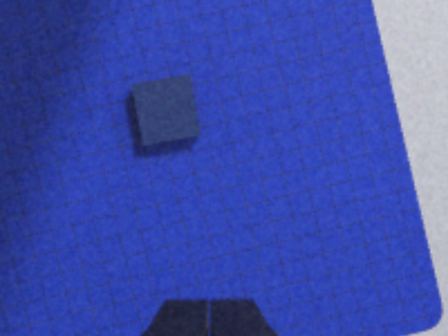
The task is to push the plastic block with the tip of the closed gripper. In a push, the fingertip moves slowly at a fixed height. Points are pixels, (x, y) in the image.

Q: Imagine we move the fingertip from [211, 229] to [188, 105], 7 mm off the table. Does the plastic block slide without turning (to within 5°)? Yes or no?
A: No
